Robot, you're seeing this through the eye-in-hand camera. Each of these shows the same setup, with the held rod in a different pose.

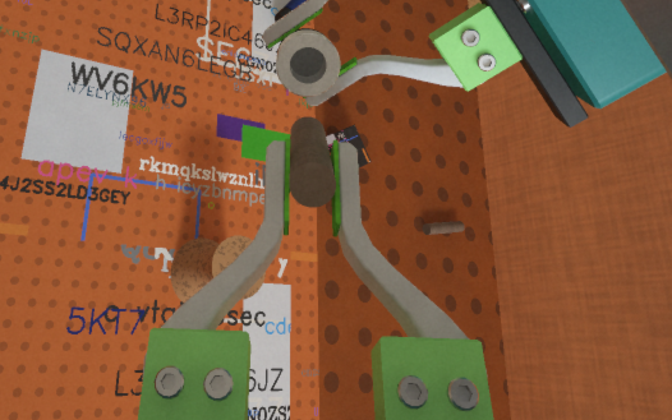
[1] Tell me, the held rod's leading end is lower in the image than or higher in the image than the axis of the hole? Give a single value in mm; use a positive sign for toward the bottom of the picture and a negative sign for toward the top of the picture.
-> +18

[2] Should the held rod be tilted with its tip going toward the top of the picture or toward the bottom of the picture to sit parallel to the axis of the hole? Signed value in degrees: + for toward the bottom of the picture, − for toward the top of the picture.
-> +1

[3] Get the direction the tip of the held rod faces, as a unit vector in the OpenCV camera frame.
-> [0.05, -0.17, 0.99]

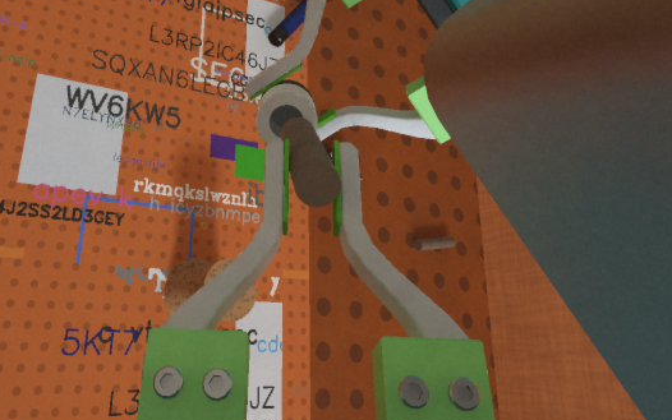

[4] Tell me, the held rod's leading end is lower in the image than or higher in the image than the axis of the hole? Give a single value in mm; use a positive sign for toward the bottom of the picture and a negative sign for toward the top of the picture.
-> +2

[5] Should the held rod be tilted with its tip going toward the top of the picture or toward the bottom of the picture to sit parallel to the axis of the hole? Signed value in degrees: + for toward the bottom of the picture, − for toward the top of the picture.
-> 0

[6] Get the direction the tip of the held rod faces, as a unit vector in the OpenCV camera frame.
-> [-0.04, -0.16, 0.99]

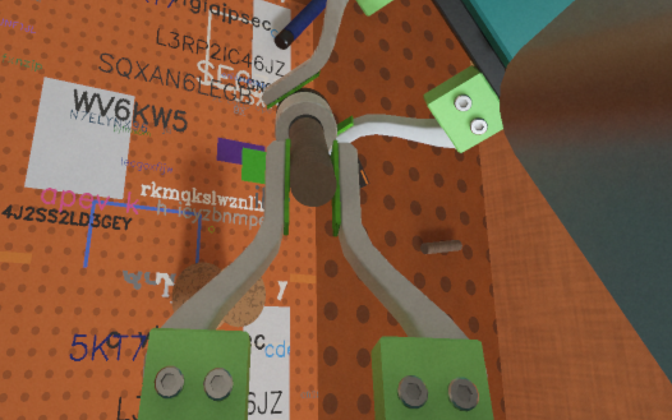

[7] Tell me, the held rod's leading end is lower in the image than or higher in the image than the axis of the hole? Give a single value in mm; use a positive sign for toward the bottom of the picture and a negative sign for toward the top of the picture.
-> 0

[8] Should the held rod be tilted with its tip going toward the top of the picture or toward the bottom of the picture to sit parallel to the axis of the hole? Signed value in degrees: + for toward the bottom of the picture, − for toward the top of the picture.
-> 0

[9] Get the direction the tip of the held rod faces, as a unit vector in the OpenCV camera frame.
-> [0.04, -0.16, 0.99]
